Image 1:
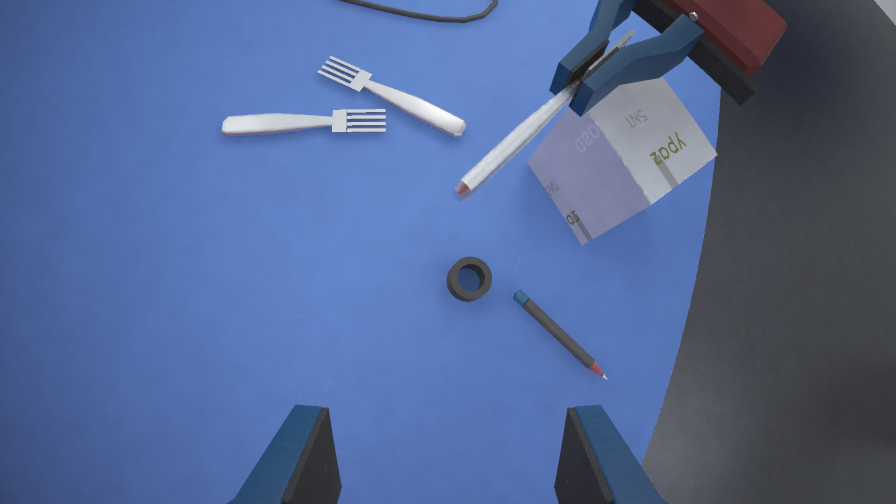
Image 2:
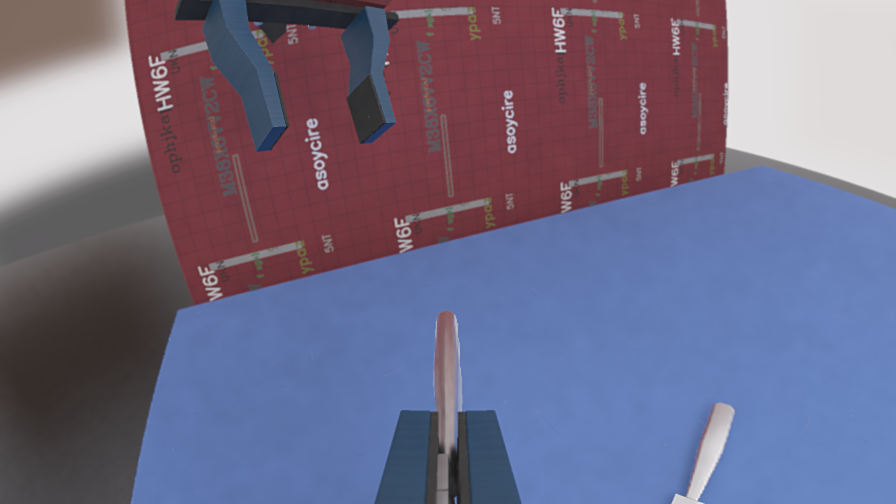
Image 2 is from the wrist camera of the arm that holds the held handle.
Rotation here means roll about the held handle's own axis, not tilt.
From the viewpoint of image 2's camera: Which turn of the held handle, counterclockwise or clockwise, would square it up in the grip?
Clockwise
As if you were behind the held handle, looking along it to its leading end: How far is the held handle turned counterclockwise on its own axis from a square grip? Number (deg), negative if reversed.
6
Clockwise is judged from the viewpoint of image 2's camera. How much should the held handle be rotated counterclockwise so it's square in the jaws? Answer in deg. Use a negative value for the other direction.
-6
